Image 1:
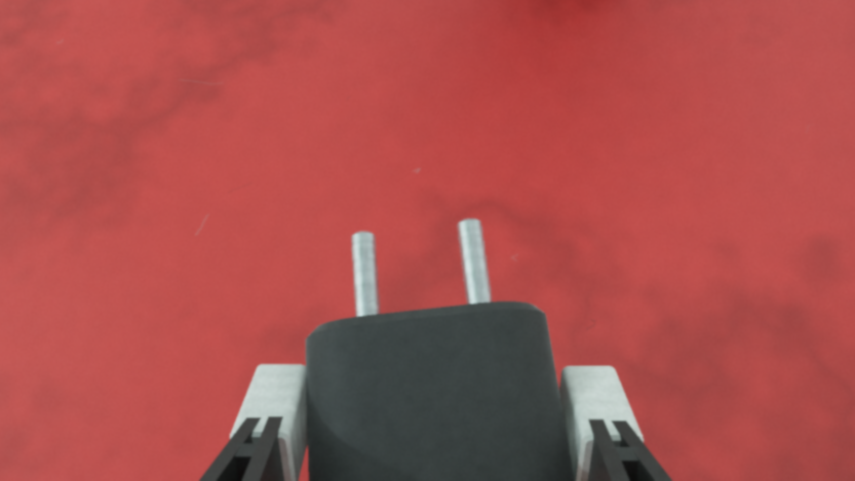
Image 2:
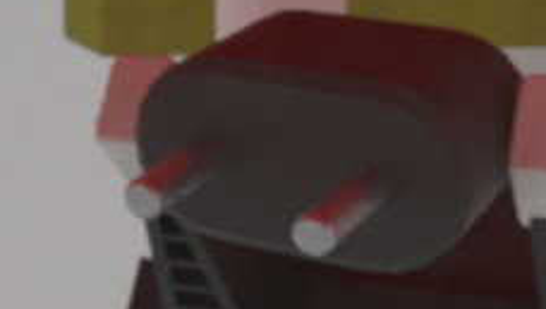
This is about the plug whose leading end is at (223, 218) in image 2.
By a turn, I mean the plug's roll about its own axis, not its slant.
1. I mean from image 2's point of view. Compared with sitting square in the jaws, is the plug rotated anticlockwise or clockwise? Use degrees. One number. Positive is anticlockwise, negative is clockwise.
-4.0
